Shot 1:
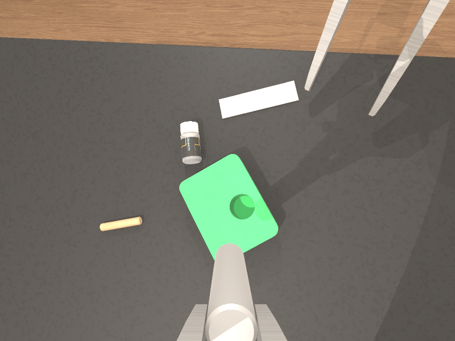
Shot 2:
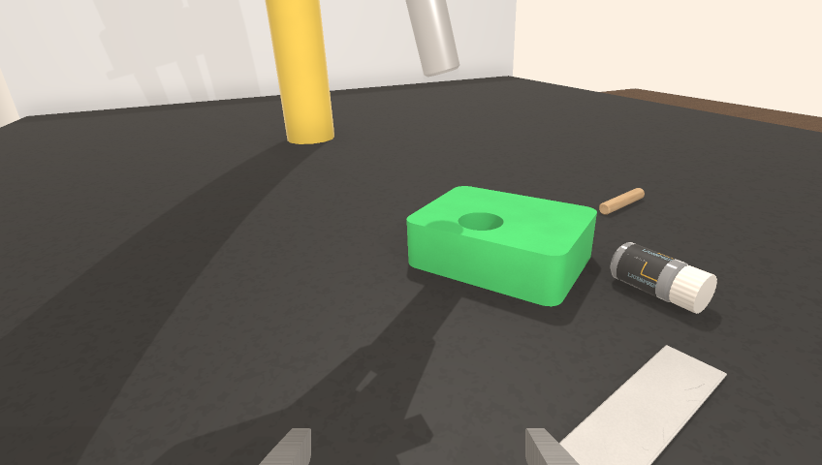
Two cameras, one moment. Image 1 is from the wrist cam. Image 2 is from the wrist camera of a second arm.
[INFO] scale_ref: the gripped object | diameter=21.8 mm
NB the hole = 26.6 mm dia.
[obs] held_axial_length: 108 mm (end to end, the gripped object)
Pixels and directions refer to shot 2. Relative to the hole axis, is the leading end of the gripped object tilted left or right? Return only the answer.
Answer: right
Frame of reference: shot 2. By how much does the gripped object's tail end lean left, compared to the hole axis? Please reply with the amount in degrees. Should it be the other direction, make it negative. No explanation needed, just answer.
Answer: 13
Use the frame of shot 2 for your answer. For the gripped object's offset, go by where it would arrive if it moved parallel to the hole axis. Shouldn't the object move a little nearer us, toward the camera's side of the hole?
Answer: Yes
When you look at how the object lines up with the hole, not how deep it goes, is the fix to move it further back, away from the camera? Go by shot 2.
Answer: No
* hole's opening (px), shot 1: (242, 206)
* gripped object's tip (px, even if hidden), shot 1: (229, 257)
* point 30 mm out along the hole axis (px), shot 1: (238, 205)
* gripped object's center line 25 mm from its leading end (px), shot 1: (229, 267)
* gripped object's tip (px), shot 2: (442, 72)
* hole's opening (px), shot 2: (480, 221)
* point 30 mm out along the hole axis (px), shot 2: (481, 172)
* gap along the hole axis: 80.6 mm
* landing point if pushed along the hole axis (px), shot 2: (443, 200)
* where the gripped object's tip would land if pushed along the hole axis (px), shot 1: (242, 246)
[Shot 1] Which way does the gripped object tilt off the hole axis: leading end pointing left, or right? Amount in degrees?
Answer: 10° left
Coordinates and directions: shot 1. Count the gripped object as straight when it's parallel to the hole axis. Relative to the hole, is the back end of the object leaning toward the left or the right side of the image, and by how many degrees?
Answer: Toward the right side, 10 degrees
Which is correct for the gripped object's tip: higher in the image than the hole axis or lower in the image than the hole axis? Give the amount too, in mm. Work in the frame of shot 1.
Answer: 41.0 mm lower
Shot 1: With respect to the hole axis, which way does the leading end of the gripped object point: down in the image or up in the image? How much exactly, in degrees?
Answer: 9° up
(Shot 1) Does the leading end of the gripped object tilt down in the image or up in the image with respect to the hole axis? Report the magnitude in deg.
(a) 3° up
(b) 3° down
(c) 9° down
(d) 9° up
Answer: d
